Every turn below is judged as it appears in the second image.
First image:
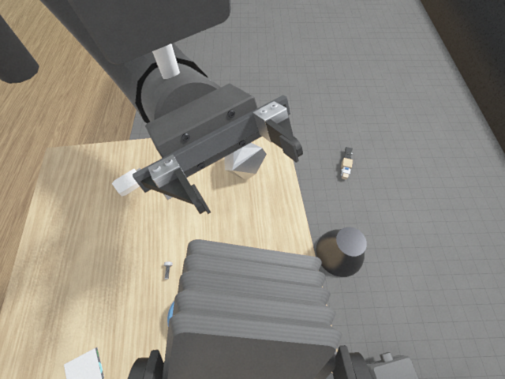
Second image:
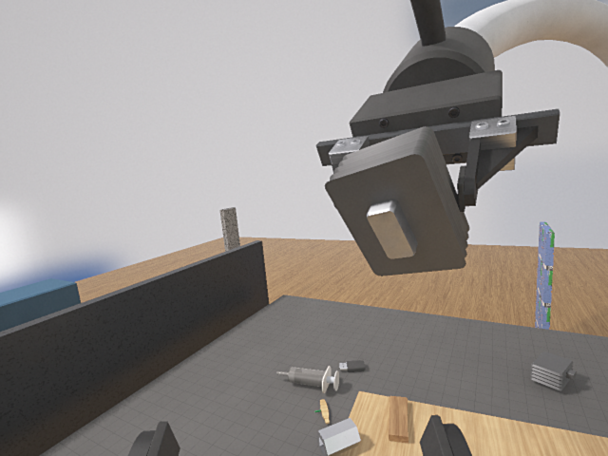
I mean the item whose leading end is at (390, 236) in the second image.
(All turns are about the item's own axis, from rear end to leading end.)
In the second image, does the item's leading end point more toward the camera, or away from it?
toward
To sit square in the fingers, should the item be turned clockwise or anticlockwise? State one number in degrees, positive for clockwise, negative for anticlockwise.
+13.1
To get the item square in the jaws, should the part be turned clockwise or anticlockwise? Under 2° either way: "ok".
clockwise
